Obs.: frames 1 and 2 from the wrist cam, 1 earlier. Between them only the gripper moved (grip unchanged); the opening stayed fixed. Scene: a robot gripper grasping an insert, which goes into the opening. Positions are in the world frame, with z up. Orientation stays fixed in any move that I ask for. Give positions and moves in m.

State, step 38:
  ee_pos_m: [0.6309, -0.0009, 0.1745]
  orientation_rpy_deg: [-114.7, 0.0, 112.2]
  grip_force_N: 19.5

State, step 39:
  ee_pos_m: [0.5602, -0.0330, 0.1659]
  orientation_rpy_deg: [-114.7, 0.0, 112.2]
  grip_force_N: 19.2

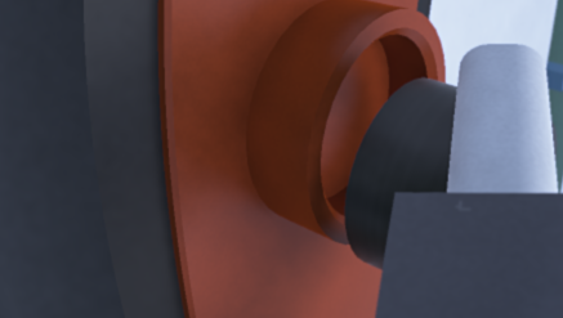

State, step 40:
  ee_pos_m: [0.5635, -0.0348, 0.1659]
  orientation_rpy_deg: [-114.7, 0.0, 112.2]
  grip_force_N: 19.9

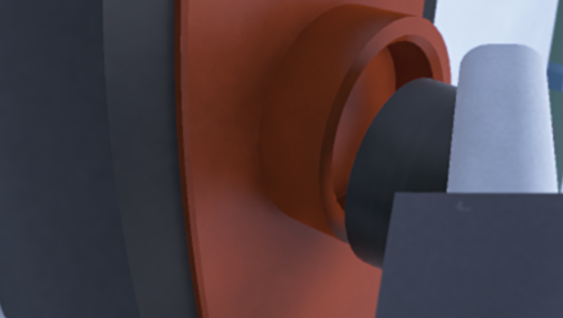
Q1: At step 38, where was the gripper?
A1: [0.6309, -0.0009, 0.1745]
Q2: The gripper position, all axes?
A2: [0.5635, -0.0348, 0.1659]
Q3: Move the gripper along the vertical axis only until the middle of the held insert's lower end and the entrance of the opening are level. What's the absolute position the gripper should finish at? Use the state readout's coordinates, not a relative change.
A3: [0.5635, -0.0348, 0.1580]
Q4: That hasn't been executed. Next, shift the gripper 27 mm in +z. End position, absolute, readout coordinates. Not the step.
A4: [0.5635, -0.0348, 0.1929]
